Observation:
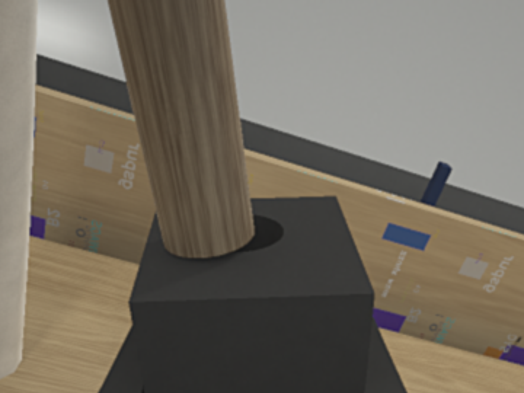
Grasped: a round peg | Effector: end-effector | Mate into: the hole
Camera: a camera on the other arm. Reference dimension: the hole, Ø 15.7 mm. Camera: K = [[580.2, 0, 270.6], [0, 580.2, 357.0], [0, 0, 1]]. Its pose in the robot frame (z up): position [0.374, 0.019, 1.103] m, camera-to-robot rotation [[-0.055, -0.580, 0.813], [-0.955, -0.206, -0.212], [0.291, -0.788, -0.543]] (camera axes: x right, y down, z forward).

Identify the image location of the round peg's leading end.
x=209, y=236
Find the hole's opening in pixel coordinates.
x=236, y=231
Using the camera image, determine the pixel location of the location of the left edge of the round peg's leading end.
x=164, y=242
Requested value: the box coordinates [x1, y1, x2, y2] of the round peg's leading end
[164, 216, 253, 257]
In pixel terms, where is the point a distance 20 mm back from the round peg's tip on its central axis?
x=184, y=100
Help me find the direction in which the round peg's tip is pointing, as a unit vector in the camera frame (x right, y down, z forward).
[0.10, 0.79, 0.61]
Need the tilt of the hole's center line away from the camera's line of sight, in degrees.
67
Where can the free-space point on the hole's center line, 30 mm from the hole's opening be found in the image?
x=225, y=22
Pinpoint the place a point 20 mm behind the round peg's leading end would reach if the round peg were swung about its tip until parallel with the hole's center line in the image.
x=198, y=98
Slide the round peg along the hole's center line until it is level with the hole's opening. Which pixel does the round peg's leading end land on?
x=209, y=244
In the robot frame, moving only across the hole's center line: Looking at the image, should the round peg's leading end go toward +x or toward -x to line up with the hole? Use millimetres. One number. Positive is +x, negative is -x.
4.7
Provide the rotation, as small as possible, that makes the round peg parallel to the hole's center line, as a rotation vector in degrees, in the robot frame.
[5, 2, -1]
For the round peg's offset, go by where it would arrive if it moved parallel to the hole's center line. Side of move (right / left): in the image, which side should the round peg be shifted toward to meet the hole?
Right
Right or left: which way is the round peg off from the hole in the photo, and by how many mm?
Left, 4.4 mm
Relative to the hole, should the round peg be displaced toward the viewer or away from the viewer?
Away from the viewer
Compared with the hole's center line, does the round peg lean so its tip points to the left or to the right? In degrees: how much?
5 degrees right
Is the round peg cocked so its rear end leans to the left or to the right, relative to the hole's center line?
left
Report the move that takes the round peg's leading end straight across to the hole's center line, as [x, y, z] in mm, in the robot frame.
[4.7, -4.0, 1.3]
